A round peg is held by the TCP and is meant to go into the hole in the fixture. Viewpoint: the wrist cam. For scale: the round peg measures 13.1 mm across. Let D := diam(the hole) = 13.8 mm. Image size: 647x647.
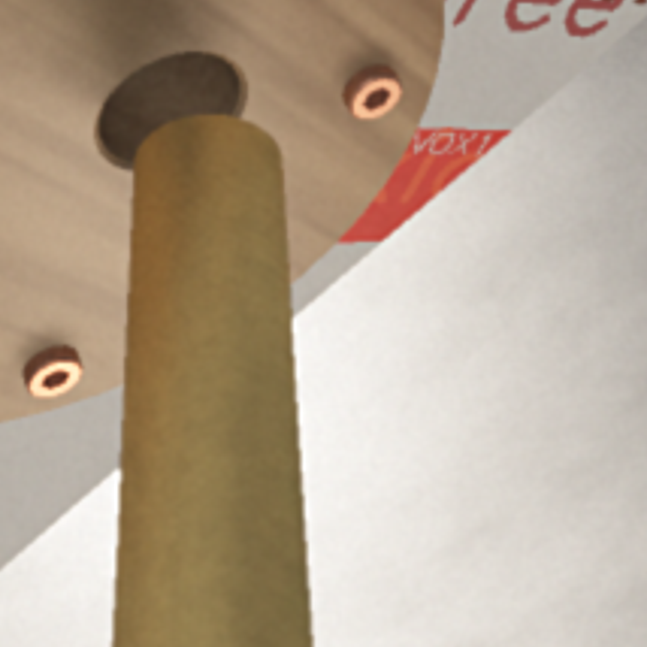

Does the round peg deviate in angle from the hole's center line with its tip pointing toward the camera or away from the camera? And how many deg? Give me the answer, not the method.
Away, 6°
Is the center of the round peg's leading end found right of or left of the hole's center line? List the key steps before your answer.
Tip at (208, 166), hole at (172, 113)
Gap along the axis ≈ 7.0 mm
Pushed straight in, it lands at (182, 110)
Its miss has a component of 10.0 px right
Scale that way ≈ 11.06 px/mm
Offset = 10.0 / 11.06 = 0.9 mm
So: Right
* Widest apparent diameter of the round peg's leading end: 149 px
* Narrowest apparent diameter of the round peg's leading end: 100 px
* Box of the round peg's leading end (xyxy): [134, 114, 282, 214]
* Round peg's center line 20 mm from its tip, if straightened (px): (298, 356)
